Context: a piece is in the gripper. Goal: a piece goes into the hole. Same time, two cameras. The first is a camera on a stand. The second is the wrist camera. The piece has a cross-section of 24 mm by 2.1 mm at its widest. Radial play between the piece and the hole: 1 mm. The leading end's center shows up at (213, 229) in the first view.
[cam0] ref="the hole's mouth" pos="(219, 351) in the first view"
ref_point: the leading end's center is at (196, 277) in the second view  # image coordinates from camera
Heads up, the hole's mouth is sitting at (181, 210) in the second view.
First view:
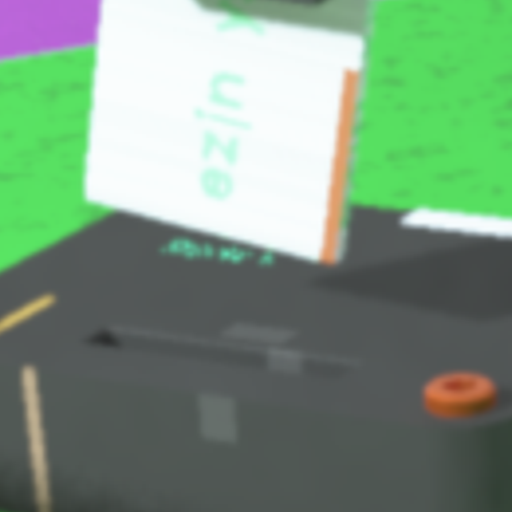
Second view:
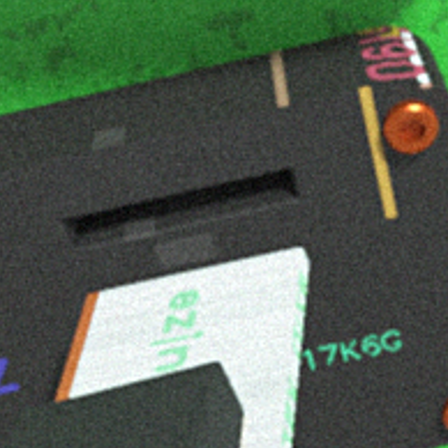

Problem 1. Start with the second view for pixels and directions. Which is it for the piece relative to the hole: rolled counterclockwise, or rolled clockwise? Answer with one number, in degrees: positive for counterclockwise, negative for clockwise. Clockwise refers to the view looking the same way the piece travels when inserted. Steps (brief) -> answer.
Across its leading end, its midline runs from (92, 300) to (305, 253)
Matched to the hole, that would run from (88, 291) to (308, 263)
So it's rolled about 6° counterclockwise
Answer: 6

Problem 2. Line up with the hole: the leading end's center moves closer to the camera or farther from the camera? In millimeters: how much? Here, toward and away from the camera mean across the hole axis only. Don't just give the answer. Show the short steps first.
The second view: leading end at (196, 277), hole at (181, 210)
The first view: leading end at (213, 229), hole at (219, 351)
Let g be the gap along the axis, d the offset away from the second view's camera, and s the offset to the right in the second view
s ≈ 1.6 mm
In the second view it looks 7.1 mm out along the axis: 0.51 g + 0.86 d - 0.01 s = 7.1
In the first view it looks 10.8 mm out along the axis: 0.94 g + 0.23 d + 0.25 s = 10.8
Solving: g = 10.6 mm, d = 2.0 mm
Answer: 2.0 mm closer

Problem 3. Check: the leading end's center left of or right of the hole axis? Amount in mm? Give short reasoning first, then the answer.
Leading end at (196, 277), hole at (181, 210)
Gap along the axis ≈ 10.6 mm
Pushed straight in, it lands at (196, 225)
Its miss has a component of 14.9 px right
Scale that way ≈ 9.05 px/mm
Offset = 14.9 / 9.05 = 1.6 mm
Answer: 1.6 mm right

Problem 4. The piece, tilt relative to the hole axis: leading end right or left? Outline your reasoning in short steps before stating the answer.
Leading end at (196, 277)
10 mm back along its center line: (183, 343)
If it were straight, that would be at (197, 334)
The difference has a component of 14.2 px left
At about 10.28 px/mm, that's 14.2 / 10.28 = 1.4 mm
Its tail end leans asin(1.4 / 10) = 8° that way, so its leading end points right
Answer: right

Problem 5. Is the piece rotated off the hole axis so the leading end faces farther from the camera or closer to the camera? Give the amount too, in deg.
7° closer

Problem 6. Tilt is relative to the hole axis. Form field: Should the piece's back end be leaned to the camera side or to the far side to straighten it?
The back end should be leaned 7° to the camera side.
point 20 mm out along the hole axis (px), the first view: (201, 134)
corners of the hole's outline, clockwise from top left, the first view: (84, 341), (108, 327), (358, 362), (336, 377)
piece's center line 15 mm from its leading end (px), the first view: (231, 64)
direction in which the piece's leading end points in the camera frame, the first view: [-0.16, 0.90, 0.41]
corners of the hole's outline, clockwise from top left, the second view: (62, 221), (291, 168), (298, 199), (73, 250)
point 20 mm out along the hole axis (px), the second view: (180, 314)
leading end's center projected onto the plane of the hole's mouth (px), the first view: (222, 341)
